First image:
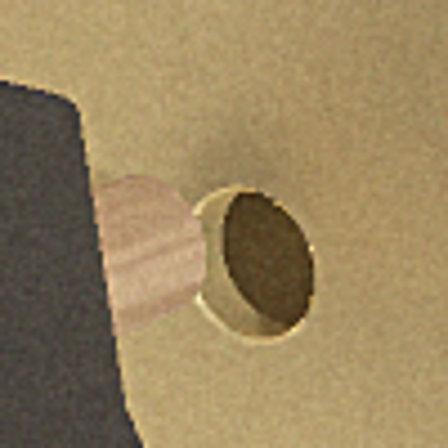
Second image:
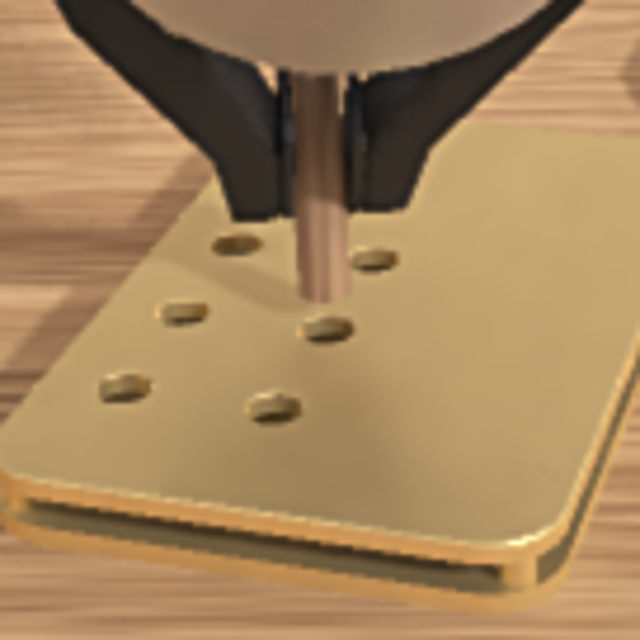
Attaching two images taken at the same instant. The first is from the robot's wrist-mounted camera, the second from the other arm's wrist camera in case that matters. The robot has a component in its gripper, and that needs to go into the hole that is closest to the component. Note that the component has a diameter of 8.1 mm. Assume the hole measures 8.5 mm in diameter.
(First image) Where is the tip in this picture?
(147, 245)
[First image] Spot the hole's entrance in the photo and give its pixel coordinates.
(247, 266)
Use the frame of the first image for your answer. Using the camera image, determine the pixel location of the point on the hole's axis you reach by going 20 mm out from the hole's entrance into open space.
(10, 363)
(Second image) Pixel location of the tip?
(324, 290)
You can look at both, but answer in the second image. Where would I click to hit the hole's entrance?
(326, 329)
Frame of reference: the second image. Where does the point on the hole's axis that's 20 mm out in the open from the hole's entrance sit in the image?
(320, 212)
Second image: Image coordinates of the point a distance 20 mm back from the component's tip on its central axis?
(318, 172)
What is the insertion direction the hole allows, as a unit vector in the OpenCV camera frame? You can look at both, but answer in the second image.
[0.03, 0.86, 0.50]
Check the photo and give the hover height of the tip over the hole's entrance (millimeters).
4.8
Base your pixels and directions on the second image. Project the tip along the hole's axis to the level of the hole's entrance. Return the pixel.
(326, 317)
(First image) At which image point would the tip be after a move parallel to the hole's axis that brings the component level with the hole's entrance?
(201, 225)
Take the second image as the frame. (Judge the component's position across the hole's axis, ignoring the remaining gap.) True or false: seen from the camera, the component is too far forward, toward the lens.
False
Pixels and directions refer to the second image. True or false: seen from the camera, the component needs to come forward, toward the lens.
True
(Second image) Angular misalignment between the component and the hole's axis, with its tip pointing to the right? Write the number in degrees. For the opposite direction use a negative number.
0
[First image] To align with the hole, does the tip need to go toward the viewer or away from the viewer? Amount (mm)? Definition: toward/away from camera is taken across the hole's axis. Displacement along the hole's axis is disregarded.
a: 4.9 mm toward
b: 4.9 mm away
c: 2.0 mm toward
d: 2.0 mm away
c
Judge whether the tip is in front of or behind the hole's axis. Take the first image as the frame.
behind
